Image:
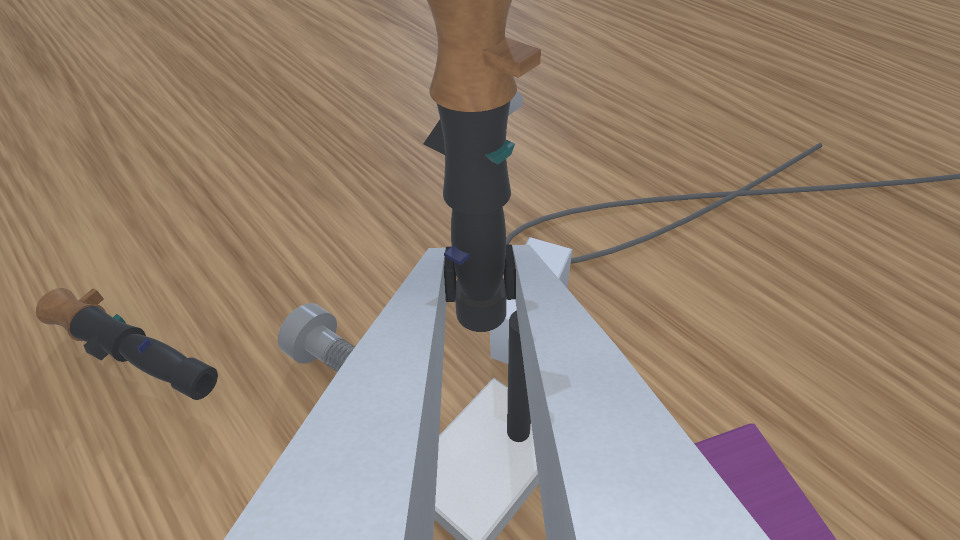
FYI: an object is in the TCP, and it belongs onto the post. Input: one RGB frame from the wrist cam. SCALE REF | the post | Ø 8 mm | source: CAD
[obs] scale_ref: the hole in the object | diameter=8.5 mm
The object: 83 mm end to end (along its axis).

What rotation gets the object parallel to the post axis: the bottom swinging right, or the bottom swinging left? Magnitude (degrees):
0°

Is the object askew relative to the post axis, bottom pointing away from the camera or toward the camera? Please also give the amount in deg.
3° toward

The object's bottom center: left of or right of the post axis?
left

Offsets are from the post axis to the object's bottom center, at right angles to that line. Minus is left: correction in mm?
11 mm
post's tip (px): (524, 321)
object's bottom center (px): (481, 312)
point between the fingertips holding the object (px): (479, 260)
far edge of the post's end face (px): (523, 309)
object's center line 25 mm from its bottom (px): (478, 243)
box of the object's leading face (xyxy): [456, 294, 506, 332]
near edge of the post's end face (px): (524, 333)
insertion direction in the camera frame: [0.02, 0.66, 0.75]
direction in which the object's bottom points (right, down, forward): [0.03, 0.70, 0.72]
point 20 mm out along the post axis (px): (526, 271)

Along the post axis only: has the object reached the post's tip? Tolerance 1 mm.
no
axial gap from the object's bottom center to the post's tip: 4 mm
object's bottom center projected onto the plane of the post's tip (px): (481, 322)
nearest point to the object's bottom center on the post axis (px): (524, 311)
